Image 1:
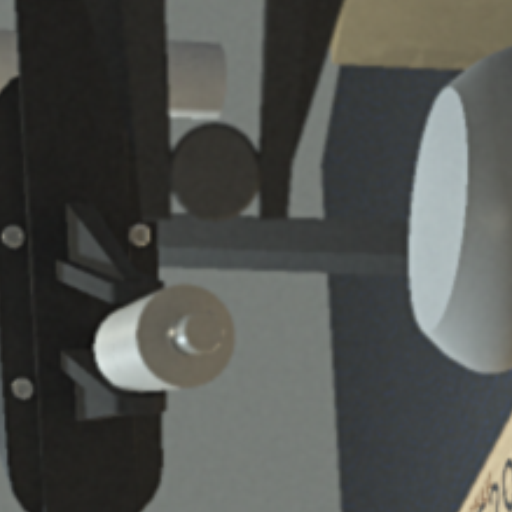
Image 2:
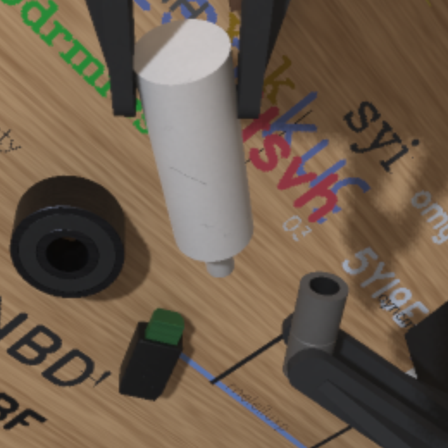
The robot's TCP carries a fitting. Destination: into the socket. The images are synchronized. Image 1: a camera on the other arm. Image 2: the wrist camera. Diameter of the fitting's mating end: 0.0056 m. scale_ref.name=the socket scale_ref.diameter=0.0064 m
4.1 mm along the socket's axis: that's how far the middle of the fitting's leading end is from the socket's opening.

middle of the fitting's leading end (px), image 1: [203, 331]
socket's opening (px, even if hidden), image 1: [215, 164]
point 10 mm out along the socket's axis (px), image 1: [215, 161]
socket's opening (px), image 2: [324, 286]
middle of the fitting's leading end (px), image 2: [220, 267]
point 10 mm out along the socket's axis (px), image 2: [333, 244]
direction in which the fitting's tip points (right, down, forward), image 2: [0.14, 0.52, 0.84]
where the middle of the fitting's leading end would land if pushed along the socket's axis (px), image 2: [218, 284]
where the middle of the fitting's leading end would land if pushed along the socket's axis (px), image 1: [203, 337]
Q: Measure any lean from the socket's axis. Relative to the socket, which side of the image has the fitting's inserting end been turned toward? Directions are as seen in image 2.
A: Right
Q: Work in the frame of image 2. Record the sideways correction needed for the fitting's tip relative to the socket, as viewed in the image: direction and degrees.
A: Left, 10°
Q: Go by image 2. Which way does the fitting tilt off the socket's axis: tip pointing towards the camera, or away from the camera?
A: away
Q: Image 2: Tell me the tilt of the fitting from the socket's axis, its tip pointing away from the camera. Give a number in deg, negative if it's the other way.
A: 17
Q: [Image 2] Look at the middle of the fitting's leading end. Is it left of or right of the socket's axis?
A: left
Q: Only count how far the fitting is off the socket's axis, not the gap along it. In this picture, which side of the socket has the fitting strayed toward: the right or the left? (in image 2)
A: It has strayed toward the left.
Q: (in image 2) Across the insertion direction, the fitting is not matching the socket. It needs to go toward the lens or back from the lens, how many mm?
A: Back from the lens, 5.5 mm.
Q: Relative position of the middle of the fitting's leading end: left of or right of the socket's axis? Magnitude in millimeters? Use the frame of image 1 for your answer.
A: left, 1.6 mm
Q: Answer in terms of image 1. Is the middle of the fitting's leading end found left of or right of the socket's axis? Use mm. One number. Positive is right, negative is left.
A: -1.6
